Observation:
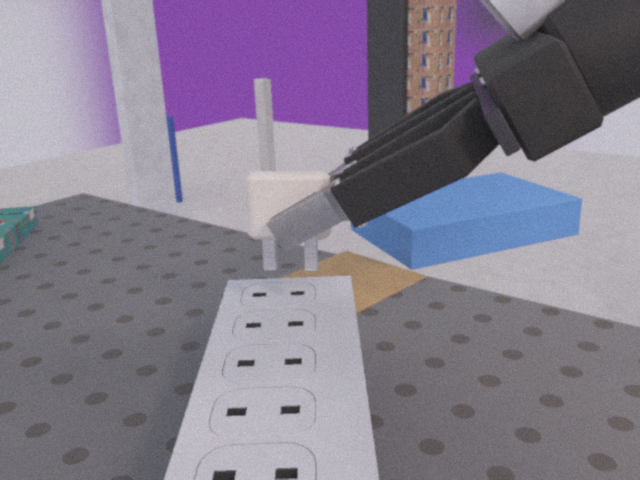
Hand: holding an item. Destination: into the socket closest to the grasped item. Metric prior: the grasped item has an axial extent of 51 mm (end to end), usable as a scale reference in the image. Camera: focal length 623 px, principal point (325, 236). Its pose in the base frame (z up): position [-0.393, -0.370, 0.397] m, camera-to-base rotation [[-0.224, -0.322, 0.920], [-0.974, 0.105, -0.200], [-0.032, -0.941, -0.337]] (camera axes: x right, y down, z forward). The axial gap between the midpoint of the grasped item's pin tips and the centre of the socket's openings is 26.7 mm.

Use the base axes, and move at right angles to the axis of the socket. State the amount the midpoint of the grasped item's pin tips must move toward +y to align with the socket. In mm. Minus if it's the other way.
11.4
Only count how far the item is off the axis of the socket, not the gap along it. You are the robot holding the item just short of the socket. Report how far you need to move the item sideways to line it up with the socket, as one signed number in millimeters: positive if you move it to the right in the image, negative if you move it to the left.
-10.4 mm
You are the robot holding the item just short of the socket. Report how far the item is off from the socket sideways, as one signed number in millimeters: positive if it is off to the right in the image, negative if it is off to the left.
+10.4 mm
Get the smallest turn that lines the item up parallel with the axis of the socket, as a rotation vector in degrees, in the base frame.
[-2, -5, 0]
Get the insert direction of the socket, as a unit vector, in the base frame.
[0.00, 0.00, -1.00]
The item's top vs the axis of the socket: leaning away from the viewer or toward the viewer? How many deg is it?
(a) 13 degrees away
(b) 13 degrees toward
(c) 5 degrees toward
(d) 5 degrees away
d
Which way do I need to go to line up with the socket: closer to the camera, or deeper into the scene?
Closer to the camera.
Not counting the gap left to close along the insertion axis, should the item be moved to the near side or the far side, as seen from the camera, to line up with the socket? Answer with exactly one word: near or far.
near
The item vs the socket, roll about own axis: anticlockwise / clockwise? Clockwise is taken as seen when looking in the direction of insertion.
clockwise
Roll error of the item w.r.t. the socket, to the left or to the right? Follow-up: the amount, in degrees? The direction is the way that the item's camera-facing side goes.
left, 10 degrees
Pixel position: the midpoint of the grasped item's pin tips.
(291, 270)
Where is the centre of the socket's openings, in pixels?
(274, 324)
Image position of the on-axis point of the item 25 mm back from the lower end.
(289, 223)
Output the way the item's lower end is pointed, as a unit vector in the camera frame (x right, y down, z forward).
[0.03, 0.97, 0.25]
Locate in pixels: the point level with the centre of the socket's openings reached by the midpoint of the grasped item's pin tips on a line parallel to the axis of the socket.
(293, 316)
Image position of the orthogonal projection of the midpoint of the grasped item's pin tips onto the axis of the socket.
(271, 277)
